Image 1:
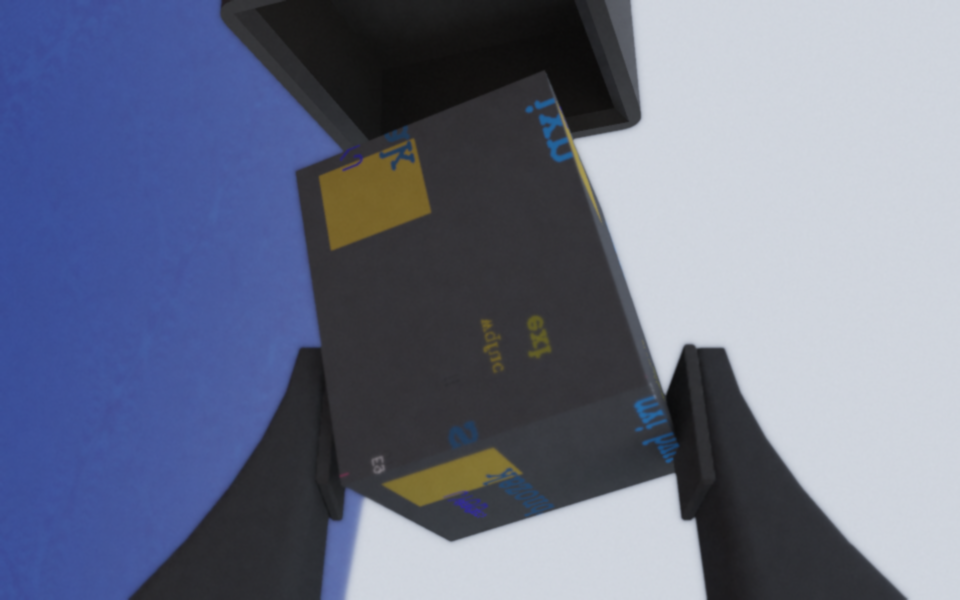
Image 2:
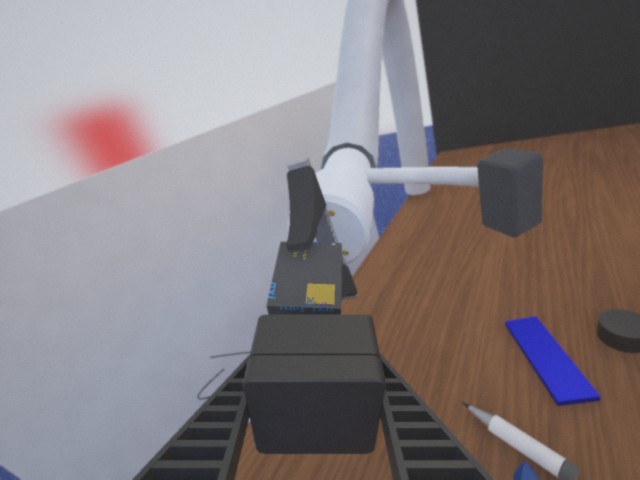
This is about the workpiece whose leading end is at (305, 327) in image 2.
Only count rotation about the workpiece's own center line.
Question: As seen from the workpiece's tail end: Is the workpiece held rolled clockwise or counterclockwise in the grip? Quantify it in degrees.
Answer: 19 deg counterclockwise

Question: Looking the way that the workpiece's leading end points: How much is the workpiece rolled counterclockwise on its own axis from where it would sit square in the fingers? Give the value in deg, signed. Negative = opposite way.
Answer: 19
